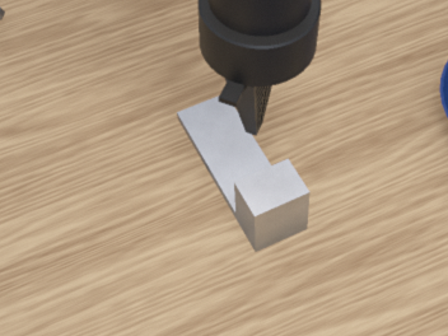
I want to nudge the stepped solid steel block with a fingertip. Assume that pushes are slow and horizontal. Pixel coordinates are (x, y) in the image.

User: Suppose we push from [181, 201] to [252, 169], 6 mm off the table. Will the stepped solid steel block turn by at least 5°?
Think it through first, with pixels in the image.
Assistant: In the image, it goes mostly right.
The center of mass is at [256, 186]. Projected to the push's height, it's at [256, 195].
The push's line passes above the center of mass.
Pushing right, above the center of mass, turns it clockwise.
Answer: Yes.
